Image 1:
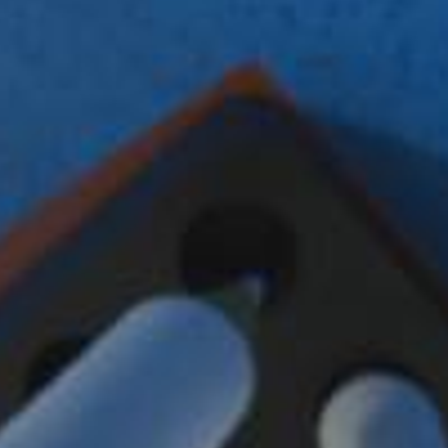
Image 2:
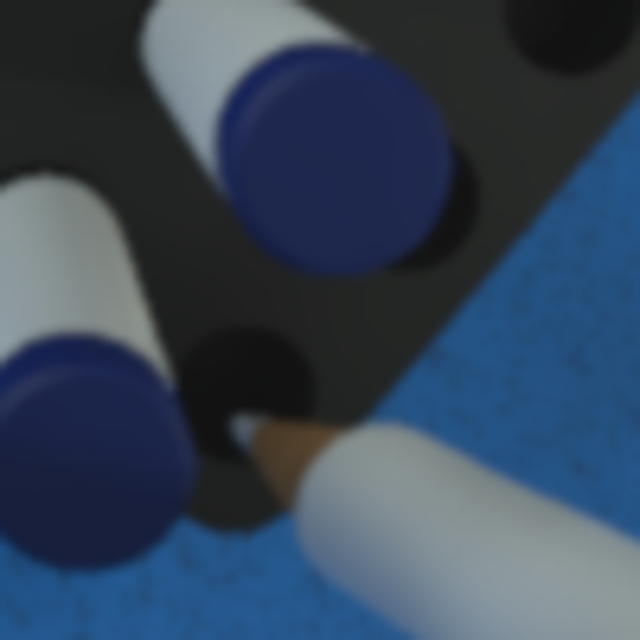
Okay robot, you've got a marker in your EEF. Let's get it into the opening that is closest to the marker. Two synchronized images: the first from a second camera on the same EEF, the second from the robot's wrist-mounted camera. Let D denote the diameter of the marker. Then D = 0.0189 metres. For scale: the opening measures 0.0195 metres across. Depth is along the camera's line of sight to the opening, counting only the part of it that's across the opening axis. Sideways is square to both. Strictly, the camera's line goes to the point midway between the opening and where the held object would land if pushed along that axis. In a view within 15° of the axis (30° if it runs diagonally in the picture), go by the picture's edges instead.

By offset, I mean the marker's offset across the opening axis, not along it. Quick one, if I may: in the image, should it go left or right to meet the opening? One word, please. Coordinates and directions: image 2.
right
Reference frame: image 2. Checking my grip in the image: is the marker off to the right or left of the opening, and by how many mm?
Left, 2 mm
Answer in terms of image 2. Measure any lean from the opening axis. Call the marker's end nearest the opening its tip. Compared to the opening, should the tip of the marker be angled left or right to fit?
Right.
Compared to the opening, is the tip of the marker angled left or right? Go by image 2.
Left.
